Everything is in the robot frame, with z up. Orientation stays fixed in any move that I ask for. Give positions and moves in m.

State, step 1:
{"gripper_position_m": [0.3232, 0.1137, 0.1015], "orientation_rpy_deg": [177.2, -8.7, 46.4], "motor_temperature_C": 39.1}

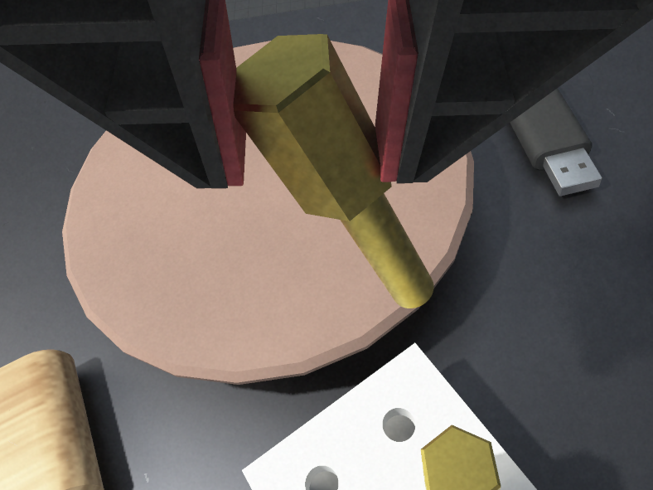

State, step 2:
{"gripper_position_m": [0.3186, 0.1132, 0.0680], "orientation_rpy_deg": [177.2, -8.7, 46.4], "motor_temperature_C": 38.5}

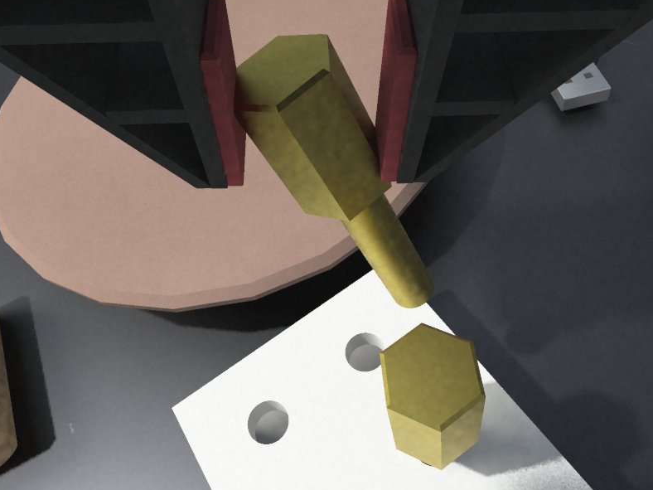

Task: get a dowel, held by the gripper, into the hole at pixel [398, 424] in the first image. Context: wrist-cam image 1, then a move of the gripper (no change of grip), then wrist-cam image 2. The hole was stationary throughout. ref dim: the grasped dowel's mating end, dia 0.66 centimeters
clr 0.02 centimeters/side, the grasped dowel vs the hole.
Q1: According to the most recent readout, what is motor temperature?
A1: 38.5 C
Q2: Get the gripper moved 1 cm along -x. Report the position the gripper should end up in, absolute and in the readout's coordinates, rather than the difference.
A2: [0.3086, 0.1132, 0.0680]
